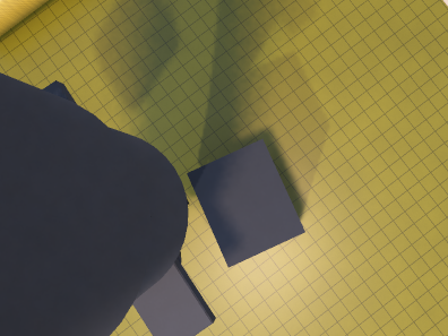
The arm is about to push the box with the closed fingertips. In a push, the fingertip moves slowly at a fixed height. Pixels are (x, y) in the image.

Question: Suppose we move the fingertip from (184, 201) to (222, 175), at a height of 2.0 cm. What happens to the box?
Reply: It slides, and turns clockwise by about 20° (seen from above).
